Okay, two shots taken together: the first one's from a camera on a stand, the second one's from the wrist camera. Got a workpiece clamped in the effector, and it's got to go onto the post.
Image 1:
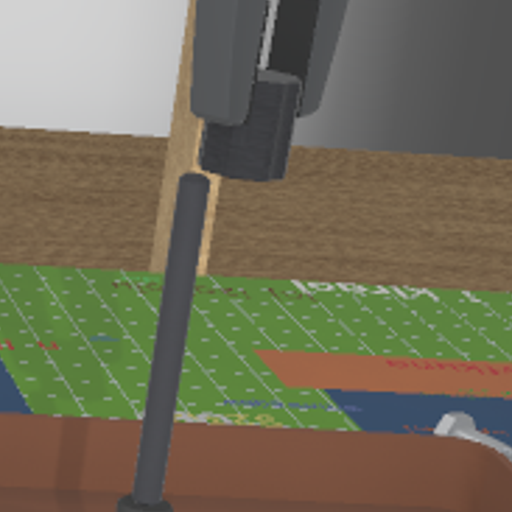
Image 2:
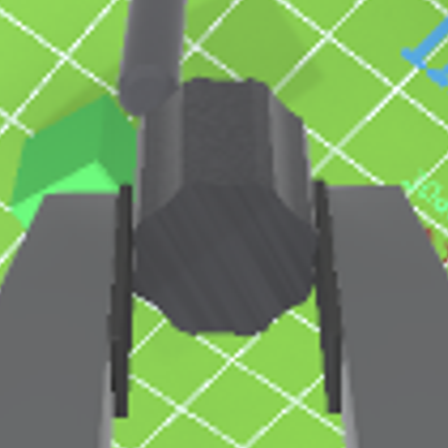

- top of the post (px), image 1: (195, 175)
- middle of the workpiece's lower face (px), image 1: (240, 172)
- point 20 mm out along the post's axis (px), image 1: (213, 55)
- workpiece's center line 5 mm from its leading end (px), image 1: (245, 142)
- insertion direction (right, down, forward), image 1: [-0.09, 0.93, 0.35]
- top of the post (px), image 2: (147, 97)
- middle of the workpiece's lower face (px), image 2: (221, 150)
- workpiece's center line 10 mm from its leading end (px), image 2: (222, 215)
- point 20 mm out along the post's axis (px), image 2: (132, 231)
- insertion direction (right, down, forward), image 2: [0.04, -0.56, 0.83]
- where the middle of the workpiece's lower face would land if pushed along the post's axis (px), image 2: (221, 144)
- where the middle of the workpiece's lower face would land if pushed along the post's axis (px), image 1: (239, 177)
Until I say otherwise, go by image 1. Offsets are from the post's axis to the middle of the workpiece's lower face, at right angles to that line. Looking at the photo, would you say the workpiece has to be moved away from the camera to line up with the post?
No
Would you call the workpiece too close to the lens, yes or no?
No
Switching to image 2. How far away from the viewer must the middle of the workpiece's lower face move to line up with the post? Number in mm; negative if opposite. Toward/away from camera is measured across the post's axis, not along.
-4
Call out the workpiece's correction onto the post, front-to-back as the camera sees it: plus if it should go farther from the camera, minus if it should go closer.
-4 mm
